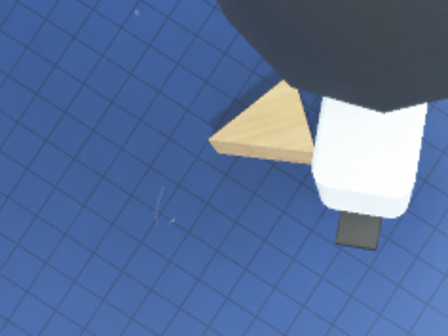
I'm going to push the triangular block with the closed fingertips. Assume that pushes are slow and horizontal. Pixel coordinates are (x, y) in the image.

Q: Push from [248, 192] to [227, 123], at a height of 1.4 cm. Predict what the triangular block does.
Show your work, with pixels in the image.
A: In the image, it goes mostly up.
The center of mass is at [275, 129].
The push's line passes left of the center of mass.
Pushing up, left of the center of mass, turns it clockwise.
Answer: It slides, and turns clockwise by about 45° (seen from above).
